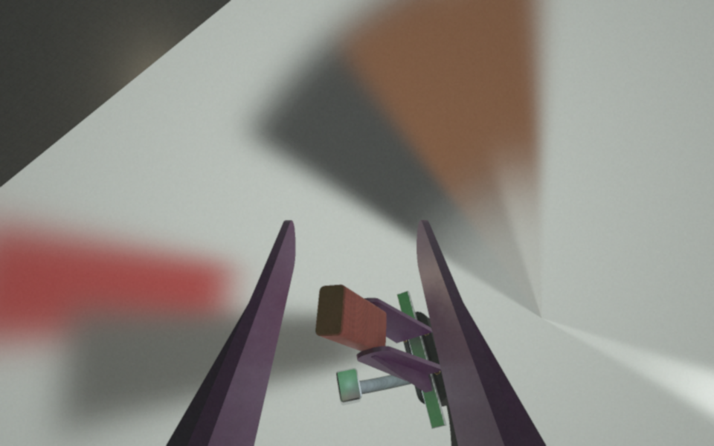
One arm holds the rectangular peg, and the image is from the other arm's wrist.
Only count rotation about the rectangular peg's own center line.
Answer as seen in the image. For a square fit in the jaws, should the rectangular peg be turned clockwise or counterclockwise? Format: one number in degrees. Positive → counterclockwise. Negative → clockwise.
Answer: +15.7
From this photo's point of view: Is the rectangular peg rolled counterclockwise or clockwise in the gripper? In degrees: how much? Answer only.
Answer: Clockwise, 15.7°
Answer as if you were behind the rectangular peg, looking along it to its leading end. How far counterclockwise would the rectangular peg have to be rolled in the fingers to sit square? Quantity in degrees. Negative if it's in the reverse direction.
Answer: -15.7
